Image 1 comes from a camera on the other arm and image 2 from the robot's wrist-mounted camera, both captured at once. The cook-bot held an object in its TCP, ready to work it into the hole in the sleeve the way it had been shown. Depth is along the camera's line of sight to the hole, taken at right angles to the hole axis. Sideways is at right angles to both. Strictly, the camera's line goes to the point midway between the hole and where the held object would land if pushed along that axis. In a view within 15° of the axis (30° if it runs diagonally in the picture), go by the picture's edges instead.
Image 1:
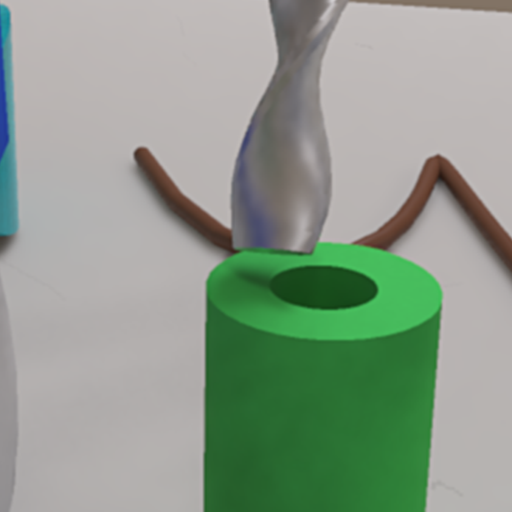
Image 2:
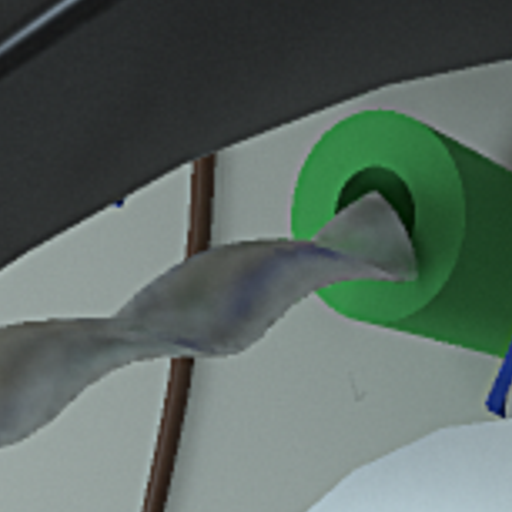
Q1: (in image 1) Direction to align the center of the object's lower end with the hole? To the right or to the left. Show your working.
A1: Leading end at (272, 251), hole at (323, 286)
Gap along the axis ≈ 3.3 mm
Pushed straight in, it lands at (271, 280)
Its miss has a component of 52.3 px to the left
Scale that way ≈ 9.61 px/mm
Offset = 52.3 / 9.61 = 5.4 mm
Answer: Right

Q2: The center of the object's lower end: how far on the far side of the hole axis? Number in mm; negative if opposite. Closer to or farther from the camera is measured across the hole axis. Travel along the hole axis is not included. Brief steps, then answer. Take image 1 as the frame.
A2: Image 1: leading end at (272, 251), hole at (323, 286)
Image 2: leading end at (393, 236), hole at (374, 215)
Let g be the gap along the axis, d the offset away from image 1's camera, and s the offset to the right in image 1
s ≈ -5.4 mm
In image 1 it looks 3.4 mm out along the axis: 0.91 g + 0.41 d + 0.01 s = 3.4
In image 2 it looks 1.5 mm across the axis (down is positive): 1.0 d - 0.09 s = 1.5
Solving: g = 3.3 mm, d = 1.0 mm
Answer: 1.0

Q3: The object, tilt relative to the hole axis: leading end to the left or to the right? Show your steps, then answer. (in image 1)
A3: Leading end at (272, 251)
20 mm back along its center line: (299, 65)
If it were straight, that would be at (278, 64)
The difference has a component of 19.7 px to the right
At about 9.77 px/mm, that's 19.7 / 9.77 = 2.0 mm
Its back end leans asin(2.0 / 20) = 6° that way, so its leading end points to the left
Answer: Left

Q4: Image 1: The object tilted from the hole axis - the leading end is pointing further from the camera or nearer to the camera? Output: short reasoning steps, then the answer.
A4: If it were straight, the object would be seen about 67° from end-on
It's seen about 96° from end-on
Its back end leans 96 - 67 = 29° further from the camera, so its leading end points nearer to the camera
Answer: Nearer
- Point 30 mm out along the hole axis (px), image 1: (336, 1)
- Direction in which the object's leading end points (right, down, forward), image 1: [-0.14, 0.98, -0.15]
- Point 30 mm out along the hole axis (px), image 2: (214, 160)
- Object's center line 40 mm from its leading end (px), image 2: (103, 347)
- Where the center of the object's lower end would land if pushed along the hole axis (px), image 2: (407, 241)

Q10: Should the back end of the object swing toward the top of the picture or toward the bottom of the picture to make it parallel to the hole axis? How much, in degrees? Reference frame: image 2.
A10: Up, 28°
